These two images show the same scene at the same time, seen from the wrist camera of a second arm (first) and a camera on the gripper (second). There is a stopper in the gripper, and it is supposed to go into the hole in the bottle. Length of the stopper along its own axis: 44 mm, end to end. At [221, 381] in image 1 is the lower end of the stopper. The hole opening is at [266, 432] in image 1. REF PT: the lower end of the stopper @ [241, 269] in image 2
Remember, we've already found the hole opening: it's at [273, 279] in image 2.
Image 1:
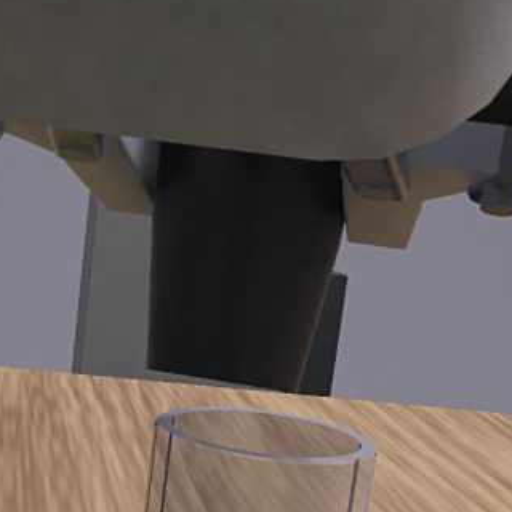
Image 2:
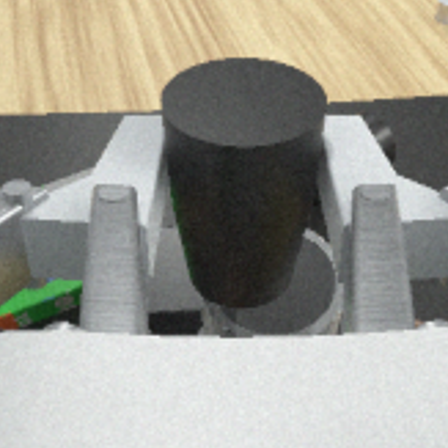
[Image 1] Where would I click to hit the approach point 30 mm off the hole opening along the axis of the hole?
[293, 230]
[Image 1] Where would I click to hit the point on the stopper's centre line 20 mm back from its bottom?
[243, 246]
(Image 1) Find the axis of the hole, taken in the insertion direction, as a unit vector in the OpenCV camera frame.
[-0.12, 0.97, 0.22]
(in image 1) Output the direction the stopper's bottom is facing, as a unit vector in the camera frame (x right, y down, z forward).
[-0.16, 0.99, 0.04]
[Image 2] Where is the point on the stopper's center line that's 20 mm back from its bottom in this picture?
[242, 201]
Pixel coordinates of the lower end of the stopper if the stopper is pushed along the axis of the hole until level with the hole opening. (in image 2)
[240, 285]
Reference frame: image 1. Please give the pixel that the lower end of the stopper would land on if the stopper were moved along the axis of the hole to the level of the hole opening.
[215, 426]
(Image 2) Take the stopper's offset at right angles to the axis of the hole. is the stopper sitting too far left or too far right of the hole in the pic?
too far left
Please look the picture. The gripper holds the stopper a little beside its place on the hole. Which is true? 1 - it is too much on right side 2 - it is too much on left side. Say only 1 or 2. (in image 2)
2
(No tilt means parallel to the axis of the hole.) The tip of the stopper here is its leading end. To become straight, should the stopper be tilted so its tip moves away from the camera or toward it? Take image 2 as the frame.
It should be tilted so its tip moves away from the camera.
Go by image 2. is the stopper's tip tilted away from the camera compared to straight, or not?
no
